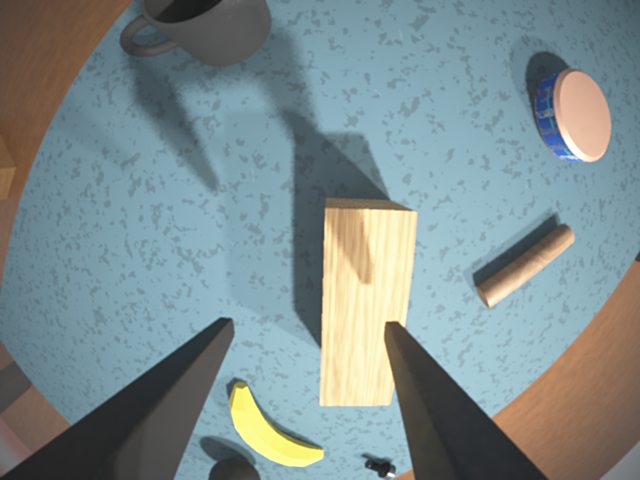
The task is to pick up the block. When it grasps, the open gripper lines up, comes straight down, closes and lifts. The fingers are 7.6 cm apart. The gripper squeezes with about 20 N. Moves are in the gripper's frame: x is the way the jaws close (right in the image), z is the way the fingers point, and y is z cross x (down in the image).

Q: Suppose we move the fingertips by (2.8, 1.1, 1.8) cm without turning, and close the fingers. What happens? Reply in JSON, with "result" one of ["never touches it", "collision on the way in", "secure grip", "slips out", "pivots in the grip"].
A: {"result": "never touches it"}

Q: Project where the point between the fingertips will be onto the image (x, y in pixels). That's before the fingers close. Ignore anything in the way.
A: (360, 330)

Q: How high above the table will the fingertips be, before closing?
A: 7.7 cm

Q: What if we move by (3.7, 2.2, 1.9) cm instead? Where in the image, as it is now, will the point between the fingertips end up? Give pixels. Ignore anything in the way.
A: (373, 346)

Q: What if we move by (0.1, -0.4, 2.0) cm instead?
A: (311, 305)

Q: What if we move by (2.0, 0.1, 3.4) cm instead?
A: (345, 303)

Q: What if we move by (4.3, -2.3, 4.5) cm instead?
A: (382, 260)

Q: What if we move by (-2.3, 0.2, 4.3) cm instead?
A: (275, 297)

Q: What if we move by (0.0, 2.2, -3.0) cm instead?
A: (304, 403)

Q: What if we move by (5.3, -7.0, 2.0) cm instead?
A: (412, 185)

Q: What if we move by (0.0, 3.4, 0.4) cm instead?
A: (309, 376)
